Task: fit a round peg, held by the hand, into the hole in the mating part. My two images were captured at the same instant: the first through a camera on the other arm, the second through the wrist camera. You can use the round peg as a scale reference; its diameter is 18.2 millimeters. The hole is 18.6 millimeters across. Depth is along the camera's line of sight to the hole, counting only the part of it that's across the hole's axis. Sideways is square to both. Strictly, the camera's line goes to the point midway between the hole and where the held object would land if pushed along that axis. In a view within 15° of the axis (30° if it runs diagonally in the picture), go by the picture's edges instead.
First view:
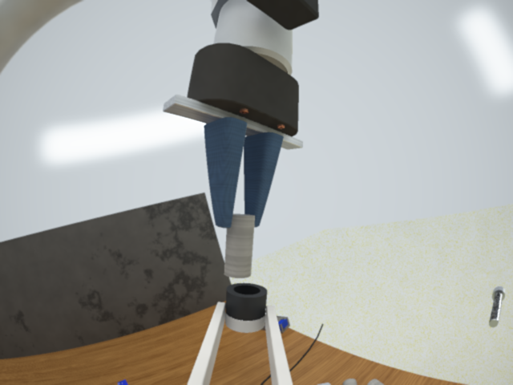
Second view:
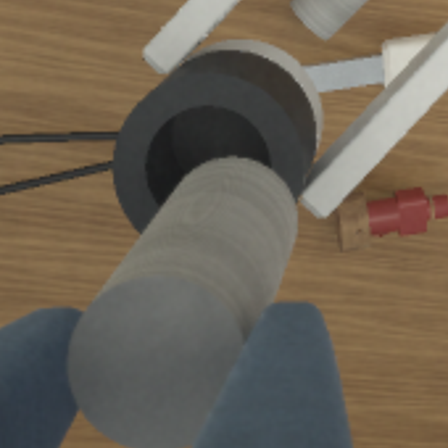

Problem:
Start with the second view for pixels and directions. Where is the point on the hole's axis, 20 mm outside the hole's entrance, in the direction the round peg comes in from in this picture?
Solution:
[176, 214]
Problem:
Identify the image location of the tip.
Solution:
[232, 222]
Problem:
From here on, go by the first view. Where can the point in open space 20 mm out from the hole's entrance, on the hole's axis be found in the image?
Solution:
[248, 262]
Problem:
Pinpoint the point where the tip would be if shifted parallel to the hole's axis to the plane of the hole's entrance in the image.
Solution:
[236, 289]
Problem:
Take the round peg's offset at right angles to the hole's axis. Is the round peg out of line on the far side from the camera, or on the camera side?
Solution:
On the camera side, 0.7 mm.
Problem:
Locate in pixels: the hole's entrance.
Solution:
[246, 289]
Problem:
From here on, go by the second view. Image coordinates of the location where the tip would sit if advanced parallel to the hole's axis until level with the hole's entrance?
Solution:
[246, 195]
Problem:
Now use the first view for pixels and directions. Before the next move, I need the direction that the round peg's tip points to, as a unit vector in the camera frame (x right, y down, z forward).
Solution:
[-0.07, 1.00, -0.04]
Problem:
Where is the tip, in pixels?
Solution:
[237, 274]
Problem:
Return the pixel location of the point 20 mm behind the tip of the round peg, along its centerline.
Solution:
[239, 245]
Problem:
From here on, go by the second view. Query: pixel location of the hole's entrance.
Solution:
[208, 167]
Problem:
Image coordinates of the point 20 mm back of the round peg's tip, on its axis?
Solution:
[201, 281]
